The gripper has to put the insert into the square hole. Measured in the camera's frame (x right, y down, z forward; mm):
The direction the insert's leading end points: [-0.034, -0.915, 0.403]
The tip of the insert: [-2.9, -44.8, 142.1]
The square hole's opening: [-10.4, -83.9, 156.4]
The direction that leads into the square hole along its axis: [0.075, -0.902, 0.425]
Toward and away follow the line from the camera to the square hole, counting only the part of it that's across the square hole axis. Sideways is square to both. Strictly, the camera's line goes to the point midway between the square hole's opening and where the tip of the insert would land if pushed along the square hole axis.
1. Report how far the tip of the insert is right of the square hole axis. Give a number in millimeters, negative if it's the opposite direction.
11.1
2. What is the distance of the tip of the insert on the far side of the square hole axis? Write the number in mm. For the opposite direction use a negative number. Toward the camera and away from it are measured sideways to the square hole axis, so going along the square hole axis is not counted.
2.1
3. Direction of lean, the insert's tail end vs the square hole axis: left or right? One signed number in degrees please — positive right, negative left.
6
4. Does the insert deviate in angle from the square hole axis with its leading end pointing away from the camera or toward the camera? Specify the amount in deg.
1° toward
